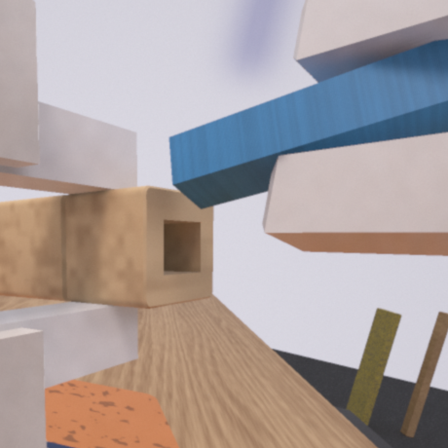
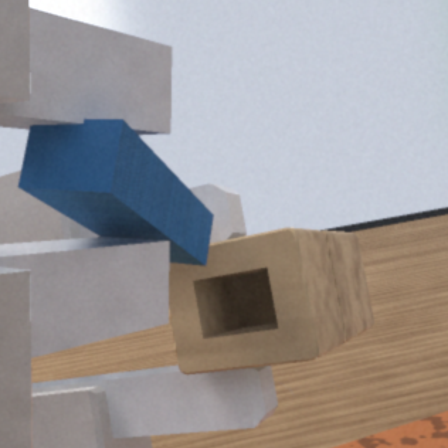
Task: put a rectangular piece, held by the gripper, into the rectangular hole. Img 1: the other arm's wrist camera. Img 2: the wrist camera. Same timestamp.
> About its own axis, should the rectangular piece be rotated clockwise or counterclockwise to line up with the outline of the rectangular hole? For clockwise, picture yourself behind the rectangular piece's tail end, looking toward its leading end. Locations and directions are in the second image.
counterclockwise
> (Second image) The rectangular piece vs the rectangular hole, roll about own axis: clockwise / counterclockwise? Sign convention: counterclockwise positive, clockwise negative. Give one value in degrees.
-15
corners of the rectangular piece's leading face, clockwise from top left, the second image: (146, 210), (213, 215), (206, 266), (138, 259)
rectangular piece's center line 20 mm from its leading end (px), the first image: (308, 136)
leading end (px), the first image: (185, 175)
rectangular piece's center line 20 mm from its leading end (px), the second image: (131, 202)
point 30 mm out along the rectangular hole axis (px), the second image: (150, 321)
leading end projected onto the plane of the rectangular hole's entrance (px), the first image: (164, 177)
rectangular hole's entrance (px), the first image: (183, 247)
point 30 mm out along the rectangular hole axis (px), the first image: (355, 246)
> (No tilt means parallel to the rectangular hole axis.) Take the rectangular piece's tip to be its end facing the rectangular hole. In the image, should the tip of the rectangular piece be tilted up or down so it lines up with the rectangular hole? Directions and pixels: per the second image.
up
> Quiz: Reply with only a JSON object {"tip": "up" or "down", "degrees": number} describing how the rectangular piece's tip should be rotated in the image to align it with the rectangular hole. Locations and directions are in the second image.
{"tip": "up", "degrees": 13}
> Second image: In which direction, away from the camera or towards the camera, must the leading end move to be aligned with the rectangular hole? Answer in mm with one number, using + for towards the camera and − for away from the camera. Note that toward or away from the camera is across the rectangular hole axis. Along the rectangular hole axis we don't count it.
7.6
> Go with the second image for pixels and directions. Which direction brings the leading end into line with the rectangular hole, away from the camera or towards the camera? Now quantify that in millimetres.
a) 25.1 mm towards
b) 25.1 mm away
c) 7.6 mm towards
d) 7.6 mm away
c
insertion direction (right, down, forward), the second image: [0.48, -0.01, 0.88]
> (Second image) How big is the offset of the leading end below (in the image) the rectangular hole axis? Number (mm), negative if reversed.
-11.7
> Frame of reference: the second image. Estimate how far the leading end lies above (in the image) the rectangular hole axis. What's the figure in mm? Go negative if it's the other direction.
11.7
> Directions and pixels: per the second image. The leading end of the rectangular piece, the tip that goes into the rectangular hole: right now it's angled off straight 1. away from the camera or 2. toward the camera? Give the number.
1
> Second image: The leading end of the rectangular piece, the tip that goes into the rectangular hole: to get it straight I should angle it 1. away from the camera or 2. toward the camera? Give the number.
2
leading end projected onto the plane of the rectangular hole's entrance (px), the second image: (186, 237)
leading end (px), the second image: (175, 237)
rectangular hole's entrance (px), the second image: (234, 304)
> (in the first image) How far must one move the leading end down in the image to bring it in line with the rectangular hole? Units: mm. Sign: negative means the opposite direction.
12.8
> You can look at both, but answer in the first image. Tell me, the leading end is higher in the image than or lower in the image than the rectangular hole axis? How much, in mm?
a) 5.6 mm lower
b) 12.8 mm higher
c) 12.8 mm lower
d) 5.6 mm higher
b
